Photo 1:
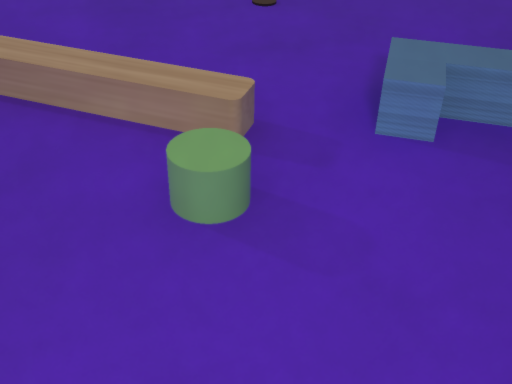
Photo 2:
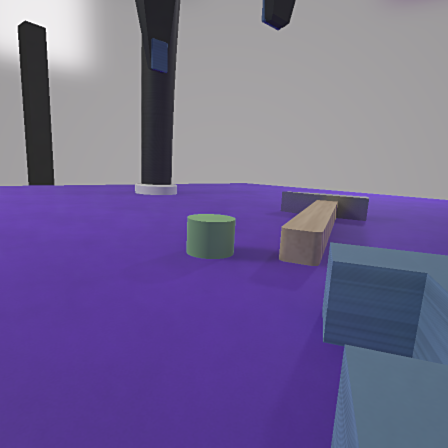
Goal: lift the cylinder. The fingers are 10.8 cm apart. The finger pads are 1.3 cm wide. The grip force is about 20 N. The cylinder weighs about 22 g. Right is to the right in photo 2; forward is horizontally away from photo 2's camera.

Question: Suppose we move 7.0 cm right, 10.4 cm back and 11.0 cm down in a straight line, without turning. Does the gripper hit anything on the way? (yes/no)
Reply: yes
